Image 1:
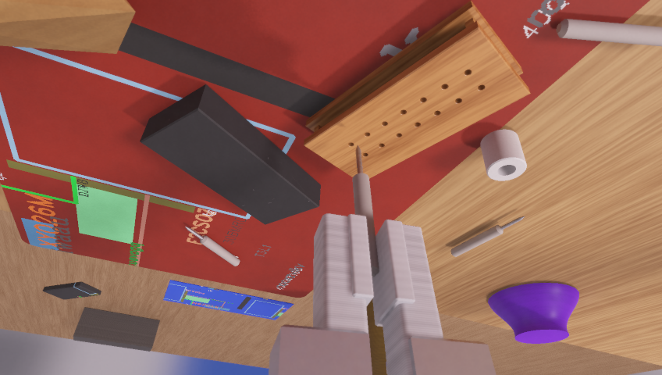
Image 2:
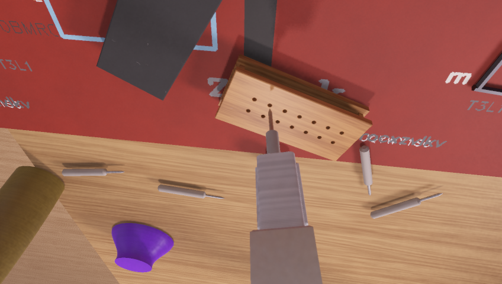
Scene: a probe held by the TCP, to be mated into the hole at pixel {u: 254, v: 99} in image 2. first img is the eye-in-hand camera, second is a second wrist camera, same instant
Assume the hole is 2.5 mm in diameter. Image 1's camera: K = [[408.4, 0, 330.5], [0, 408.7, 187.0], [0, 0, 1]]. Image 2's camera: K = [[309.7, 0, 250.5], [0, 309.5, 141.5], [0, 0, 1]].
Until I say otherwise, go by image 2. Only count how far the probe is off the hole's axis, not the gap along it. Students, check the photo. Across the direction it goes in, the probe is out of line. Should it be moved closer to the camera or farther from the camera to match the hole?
Farther
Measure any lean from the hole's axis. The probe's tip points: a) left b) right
a
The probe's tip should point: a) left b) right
b
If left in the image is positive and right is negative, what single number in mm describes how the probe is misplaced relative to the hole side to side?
-8.8 mm
